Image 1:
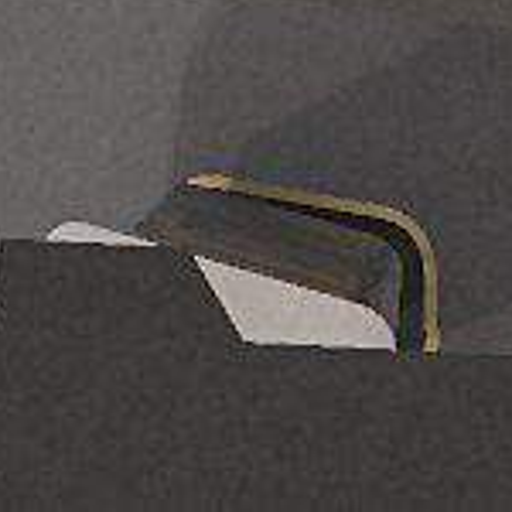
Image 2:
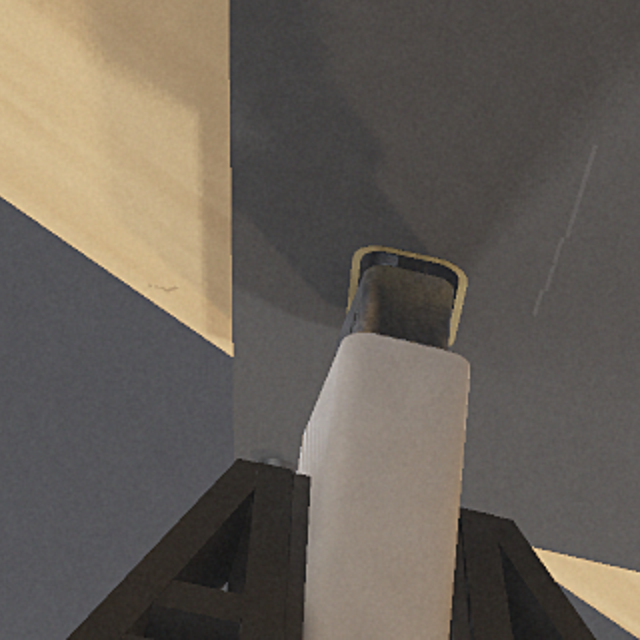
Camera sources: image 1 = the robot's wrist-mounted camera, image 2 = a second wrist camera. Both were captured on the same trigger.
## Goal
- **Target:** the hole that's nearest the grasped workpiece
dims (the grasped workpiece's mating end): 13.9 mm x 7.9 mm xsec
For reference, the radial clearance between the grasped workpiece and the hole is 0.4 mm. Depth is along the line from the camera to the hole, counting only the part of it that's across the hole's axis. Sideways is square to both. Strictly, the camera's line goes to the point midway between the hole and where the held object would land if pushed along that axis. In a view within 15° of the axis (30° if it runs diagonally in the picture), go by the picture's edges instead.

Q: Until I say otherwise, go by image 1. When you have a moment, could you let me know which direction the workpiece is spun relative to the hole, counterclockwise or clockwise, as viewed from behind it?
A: Clockwise
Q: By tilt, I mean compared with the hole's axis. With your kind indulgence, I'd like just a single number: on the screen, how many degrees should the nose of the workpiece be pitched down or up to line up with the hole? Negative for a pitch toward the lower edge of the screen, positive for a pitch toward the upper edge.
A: -8°
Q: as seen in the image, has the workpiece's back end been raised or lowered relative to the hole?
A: it's been lowered.
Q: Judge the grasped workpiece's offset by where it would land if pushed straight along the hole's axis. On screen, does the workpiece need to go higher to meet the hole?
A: No
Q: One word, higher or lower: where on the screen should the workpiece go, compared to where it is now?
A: lower
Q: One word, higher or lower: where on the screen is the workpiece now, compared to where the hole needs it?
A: higher
